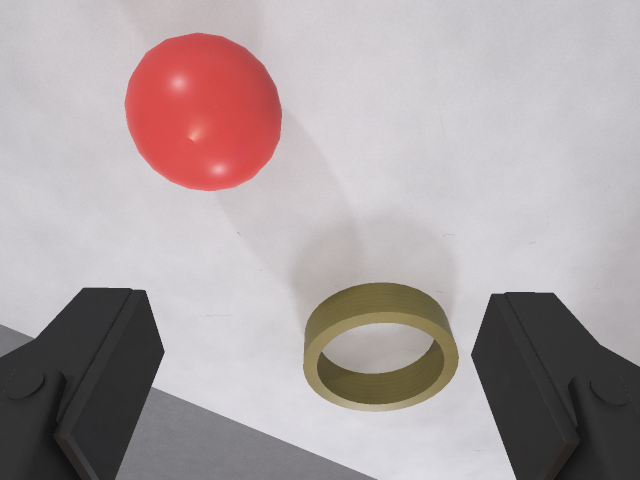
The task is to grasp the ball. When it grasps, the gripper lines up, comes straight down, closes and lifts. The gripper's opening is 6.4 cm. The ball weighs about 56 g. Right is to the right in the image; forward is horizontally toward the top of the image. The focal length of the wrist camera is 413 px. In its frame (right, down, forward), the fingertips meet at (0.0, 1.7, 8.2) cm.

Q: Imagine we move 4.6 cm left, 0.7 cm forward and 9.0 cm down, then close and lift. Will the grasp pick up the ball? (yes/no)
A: yes

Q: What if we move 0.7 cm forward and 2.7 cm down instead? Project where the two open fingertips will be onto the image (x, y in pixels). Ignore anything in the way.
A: (187, 220) and (450, 223)

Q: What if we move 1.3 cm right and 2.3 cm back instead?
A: (234, 392) and (512, 395)
